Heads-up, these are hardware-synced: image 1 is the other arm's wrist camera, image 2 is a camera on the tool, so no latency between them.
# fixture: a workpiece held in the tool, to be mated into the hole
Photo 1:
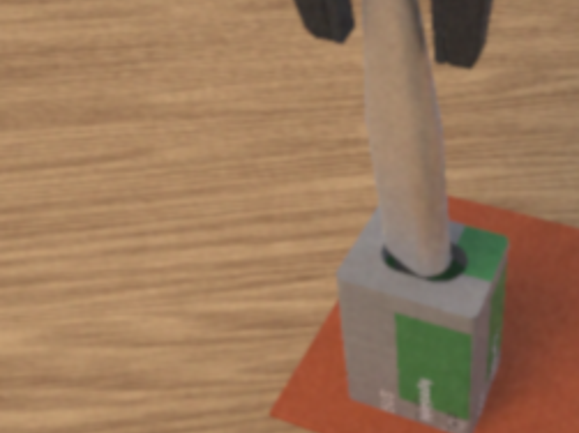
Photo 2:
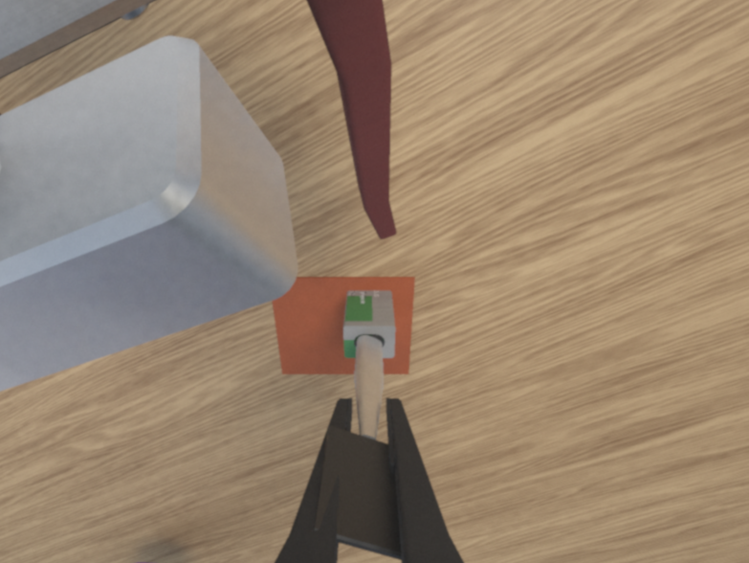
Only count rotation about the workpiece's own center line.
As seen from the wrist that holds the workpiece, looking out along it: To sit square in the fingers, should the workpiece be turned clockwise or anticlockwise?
Anticlockwise
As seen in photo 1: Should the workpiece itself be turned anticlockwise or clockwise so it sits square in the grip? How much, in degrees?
Anticlockwise, 21 degrees
